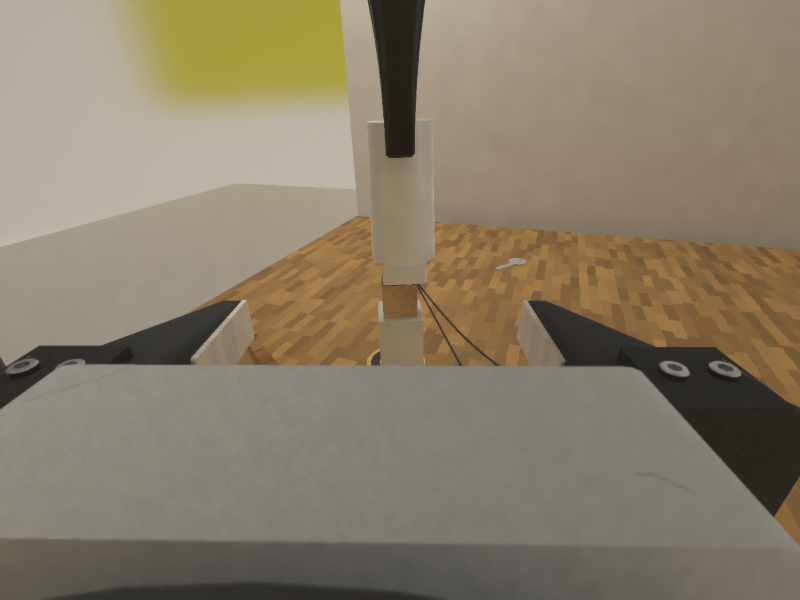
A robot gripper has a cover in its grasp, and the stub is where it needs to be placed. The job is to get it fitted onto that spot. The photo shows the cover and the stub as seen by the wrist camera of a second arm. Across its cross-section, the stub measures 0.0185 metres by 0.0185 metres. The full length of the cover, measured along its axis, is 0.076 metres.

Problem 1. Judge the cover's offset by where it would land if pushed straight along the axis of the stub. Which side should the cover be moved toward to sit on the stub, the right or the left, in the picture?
left

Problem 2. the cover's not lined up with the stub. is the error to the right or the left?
to the right
